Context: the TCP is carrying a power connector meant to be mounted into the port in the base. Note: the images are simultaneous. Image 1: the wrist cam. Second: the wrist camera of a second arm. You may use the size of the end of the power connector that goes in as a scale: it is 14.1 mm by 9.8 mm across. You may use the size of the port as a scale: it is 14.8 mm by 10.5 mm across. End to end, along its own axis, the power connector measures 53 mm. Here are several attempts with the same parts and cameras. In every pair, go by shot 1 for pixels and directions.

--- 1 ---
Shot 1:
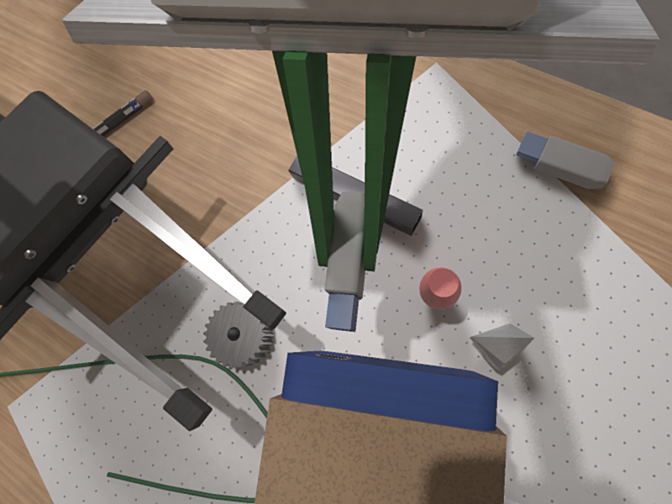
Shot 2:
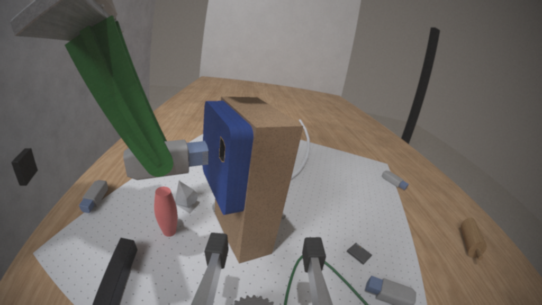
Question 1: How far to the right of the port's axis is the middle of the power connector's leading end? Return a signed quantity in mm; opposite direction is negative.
1
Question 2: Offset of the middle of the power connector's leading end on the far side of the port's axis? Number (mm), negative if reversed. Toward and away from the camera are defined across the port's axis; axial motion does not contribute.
2
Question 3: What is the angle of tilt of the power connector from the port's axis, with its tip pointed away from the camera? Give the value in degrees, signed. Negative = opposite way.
-2
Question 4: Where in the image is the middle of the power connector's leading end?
(340, 329)
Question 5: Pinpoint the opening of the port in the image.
(333, 356)
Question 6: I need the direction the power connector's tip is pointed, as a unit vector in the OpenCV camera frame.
[-0.12, 0.97, -0.21]

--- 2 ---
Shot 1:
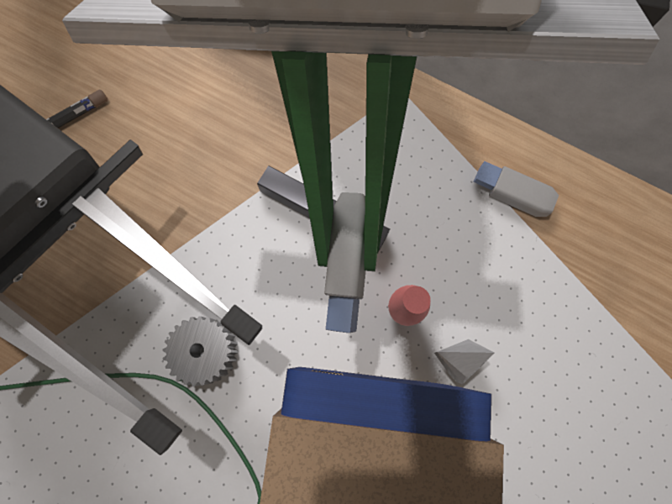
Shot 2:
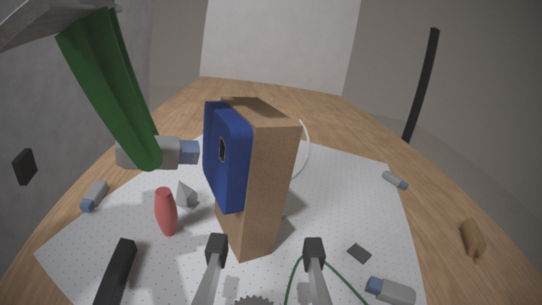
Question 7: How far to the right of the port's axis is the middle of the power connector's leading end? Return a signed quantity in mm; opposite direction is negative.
3
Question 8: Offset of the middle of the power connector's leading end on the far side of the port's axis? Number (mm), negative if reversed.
2
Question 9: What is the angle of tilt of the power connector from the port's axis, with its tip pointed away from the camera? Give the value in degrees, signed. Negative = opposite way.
7
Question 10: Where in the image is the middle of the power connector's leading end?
(340, 331)
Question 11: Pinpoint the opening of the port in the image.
(327, 372)
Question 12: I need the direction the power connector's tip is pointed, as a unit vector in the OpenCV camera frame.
[-0.11, 0.99, -0.12]

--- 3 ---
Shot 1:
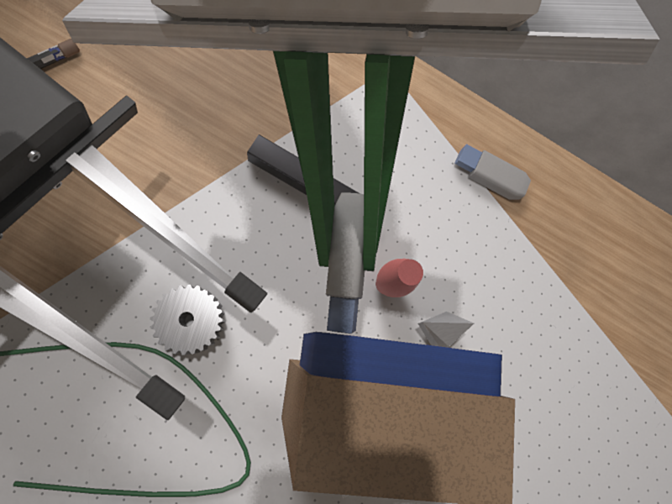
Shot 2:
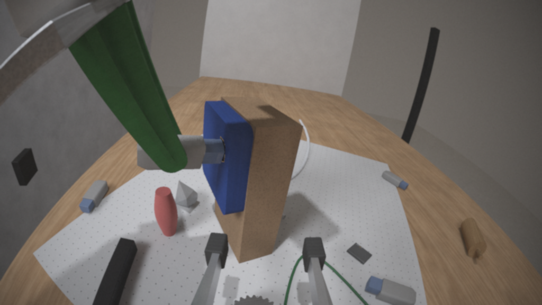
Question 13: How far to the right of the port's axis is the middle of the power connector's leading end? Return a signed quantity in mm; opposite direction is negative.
-2
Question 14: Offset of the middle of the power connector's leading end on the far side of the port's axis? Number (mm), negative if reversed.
0
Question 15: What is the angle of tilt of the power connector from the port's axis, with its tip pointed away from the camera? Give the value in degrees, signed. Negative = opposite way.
7
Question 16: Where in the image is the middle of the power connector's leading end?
(341, 331)
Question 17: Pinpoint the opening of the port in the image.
(346, 336)
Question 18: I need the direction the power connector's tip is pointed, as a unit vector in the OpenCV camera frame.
[-0.10, 0.99, -0.09]

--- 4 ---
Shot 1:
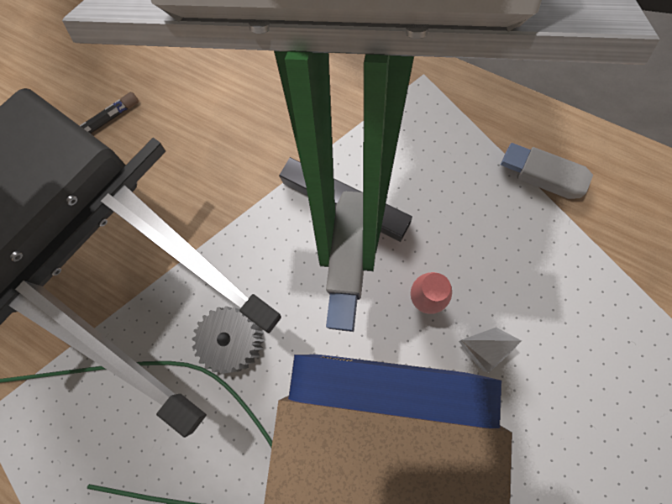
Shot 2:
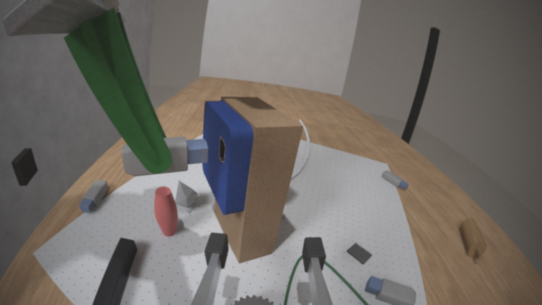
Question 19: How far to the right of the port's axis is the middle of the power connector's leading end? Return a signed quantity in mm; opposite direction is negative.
0
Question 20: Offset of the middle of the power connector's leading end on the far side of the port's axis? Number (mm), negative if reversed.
0
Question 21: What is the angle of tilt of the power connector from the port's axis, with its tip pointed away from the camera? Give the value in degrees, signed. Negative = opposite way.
0
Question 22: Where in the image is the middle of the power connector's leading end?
(340, 329)
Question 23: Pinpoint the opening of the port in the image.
(336, 358)
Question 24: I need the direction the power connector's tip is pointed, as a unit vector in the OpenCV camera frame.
[-0.12, 0.97, -0.21]

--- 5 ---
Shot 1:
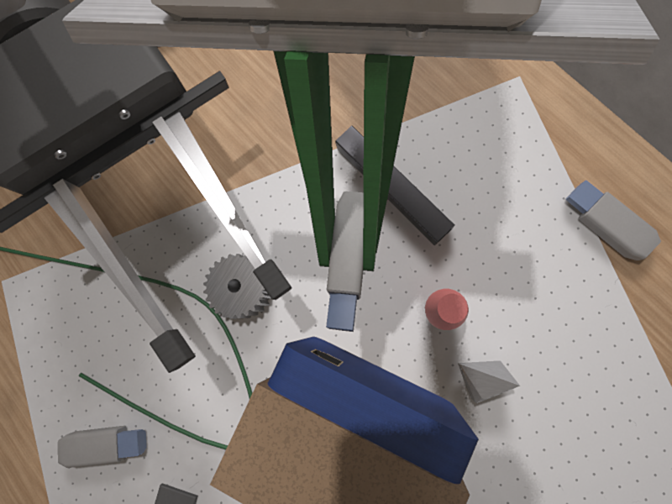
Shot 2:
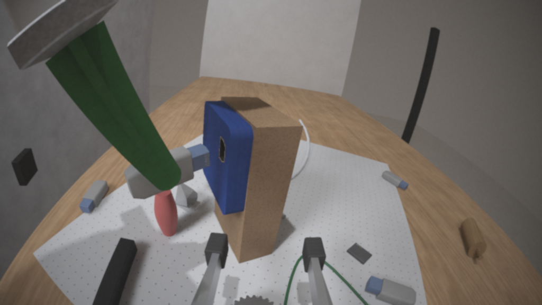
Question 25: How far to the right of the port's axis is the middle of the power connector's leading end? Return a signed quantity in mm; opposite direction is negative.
0
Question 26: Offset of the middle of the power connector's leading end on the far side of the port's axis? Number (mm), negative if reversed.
3
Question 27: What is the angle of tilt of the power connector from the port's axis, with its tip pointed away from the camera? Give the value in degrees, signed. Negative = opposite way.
-7
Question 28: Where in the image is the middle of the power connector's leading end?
(340, 329)
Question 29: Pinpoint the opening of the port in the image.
(327, 357)
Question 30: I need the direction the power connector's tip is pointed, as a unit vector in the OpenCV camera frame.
[-0.12, 0.97, -0.21]

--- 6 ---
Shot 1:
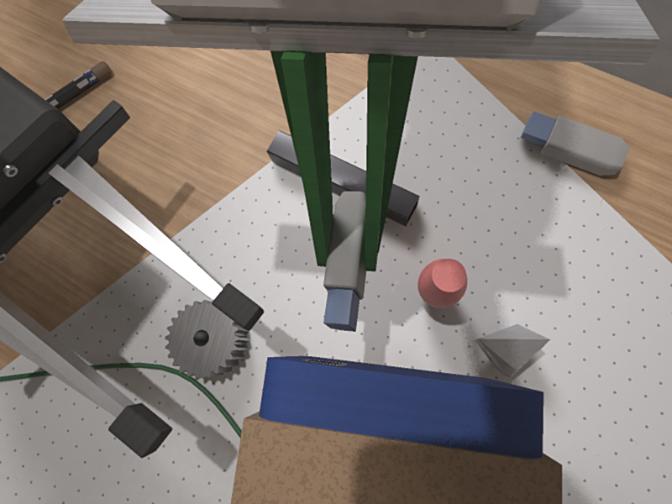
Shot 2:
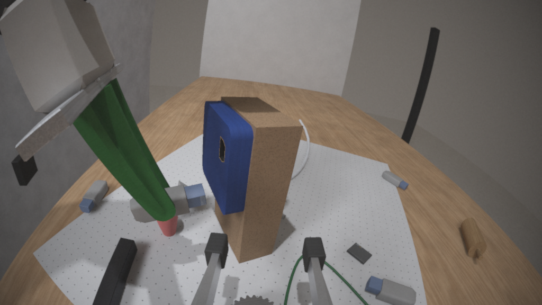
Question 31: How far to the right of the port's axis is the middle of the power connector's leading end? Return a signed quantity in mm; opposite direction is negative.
3
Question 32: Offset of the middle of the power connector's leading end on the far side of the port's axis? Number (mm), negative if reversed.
33
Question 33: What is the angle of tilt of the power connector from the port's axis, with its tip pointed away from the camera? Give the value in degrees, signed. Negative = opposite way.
-6
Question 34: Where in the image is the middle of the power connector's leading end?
(339, 327)
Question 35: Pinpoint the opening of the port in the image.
(325, 362)
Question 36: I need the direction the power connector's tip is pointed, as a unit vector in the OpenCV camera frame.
[-0.13, 0.94, -0.32]
